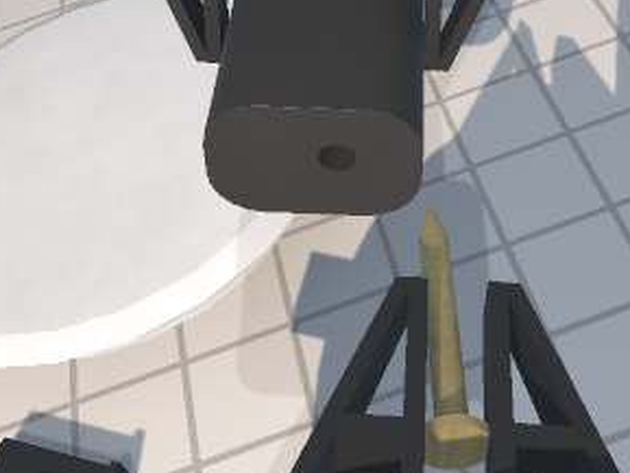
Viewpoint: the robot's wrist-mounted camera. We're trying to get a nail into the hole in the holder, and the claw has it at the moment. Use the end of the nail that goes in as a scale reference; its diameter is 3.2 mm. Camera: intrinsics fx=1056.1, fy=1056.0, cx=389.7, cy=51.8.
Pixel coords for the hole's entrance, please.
(337, 158)
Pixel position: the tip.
(430, 206)
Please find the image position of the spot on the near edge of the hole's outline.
(337, 144)
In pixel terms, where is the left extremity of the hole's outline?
(318, 157)
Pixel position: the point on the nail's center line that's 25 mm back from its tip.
(450, 403)
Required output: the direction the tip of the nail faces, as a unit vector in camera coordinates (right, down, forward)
[-0.04, -0.60, 0.80]
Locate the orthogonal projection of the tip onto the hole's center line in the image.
(333, 205)
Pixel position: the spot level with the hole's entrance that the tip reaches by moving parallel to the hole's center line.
(429, 159)
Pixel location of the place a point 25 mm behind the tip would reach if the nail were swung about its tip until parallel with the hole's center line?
(431, 414)
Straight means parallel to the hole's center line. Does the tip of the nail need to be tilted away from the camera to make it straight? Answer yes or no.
no
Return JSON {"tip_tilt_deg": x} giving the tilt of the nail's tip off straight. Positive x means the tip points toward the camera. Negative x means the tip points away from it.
{"tip_tilt_deg": -4}
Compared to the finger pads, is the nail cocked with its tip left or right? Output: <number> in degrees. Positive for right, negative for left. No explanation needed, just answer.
-5
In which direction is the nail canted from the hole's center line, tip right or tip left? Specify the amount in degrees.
left, 4°
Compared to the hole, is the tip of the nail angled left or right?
Left.
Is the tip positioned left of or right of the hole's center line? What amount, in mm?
right, 10.6 mm
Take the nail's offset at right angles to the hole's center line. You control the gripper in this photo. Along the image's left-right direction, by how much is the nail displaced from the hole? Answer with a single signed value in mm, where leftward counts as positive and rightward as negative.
-10.6 mm
